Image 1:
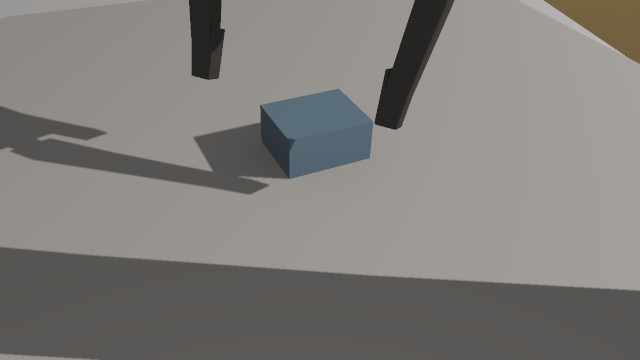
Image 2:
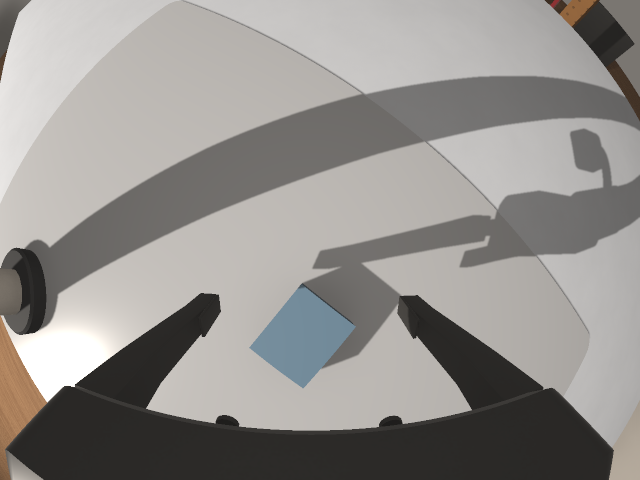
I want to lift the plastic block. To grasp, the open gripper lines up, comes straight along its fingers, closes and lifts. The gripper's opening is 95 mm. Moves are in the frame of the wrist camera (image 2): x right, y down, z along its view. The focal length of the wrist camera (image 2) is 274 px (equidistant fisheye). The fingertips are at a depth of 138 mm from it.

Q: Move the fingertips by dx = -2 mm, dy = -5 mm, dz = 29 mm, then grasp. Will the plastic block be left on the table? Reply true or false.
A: true

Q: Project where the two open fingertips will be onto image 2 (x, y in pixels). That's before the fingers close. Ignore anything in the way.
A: (232, 285) and (382, 287)

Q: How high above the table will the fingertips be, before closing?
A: 14 mm

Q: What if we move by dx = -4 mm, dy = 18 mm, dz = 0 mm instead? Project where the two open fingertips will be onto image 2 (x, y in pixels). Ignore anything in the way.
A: (215, 334) and (389, 336)

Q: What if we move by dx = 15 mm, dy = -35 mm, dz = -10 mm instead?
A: (240, 236) and (433, 239)

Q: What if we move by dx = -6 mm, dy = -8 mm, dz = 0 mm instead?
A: (208, 287) and (387, 290)

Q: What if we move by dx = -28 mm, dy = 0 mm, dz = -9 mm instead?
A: (167, 302) and (347, 310)

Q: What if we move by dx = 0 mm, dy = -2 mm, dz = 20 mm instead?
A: (231, 292) and (389, 293)

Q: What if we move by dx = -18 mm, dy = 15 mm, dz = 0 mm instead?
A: (193, 326) and (365, 332)

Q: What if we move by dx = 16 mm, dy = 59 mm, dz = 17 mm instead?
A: (261, 386) and (408, 382)
